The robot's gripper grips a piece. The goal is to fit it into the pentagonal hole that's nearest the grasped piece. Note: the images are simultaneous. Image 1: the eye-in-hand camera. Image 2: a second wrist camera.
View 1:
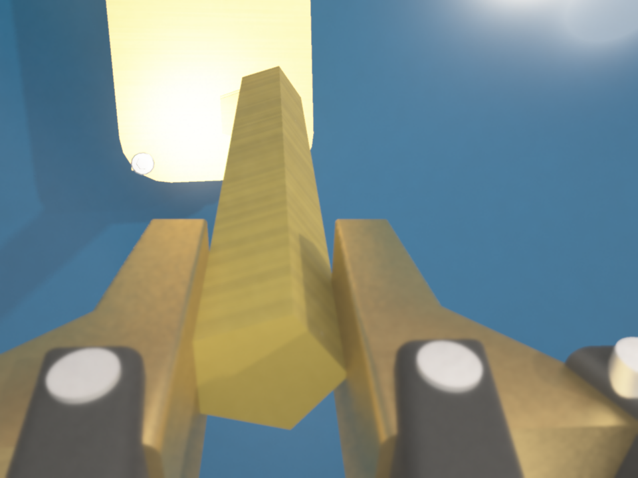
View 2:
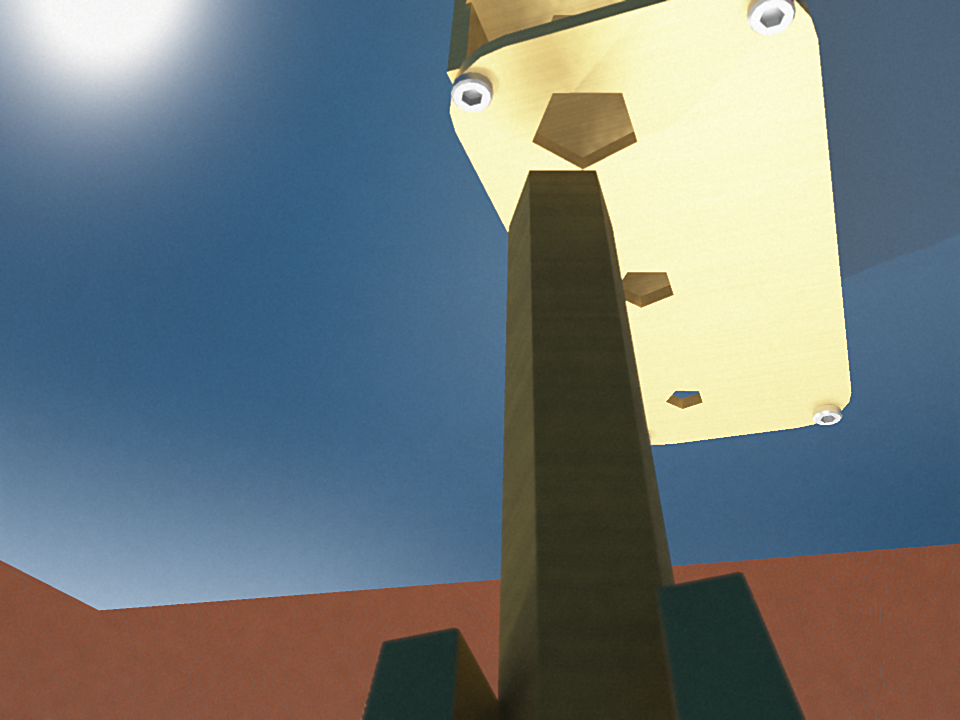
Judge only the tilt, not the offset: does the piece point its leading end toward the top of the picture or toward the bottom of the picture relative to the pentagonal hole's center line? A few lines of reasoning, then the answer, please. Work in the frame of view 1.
Leading end at (268, 96)
50 mm back along its center line: (268, 175)
If it were straight, that would be at (306, 79)
The difference has a component of 96.4 px toward the bottom of the picture
At about 5.85 px/mm, that's 96.4 / 5.85 = 16.5 mm
Its rear end leans asin(16.5 / 50) = 19° that way, so its leading end points toward the top of the picture
So: Up
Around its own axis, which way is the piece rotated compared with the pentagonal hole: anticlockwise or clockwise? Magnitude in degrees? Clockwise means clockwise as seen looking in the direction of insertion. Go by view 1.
Clockwise, 1°
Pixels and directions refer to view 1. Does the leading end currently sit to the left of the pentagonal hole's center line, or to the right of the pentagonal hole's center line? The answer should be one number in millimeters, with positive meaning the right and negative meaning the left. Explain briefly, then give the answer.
Leading end at (268, 96), pentagonal hole at (246, 114)
Gap along the axis ≈ 12.1 mm
Pushed straight in, it lands at (263, 99)
Its miss has a component of 17.6 px to the right
Scale that way ≈ 3.55 px/mm
Offset = 17.6 / 3.55 = 5.0 mm
So: 5.0
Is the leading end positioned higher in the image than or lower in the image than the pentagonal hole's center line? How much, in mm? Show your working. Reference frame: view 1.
Leading end at (268, 96), pentagonal hole at (246, 114)
Gap along the axis ≈ 12.1 mm
Pushed straight in, it lands at (263, 99)
Its miss has a component of 15.3 px toward the top of the picture
Scale that way ≈ 3.65 px/mm
Offset = 15.3 / 3.65 = 4.2 mm
So: Higher, 4.2 mm
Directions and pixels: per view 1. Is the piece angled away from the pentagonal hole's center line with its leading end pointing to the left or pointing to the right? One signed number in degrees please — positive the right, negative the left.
7
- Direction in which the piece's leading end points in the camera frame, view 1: [-0.08, -0.52, 0.85]
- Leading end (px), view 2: (561, 212)
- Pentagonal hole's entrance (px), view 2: (585, 128)
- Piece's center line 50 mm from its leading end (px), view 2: (577, 421)
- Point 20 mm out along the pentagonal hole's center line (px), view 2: (587, 226)
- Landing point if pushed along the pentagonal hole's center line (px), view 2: (561, 155)
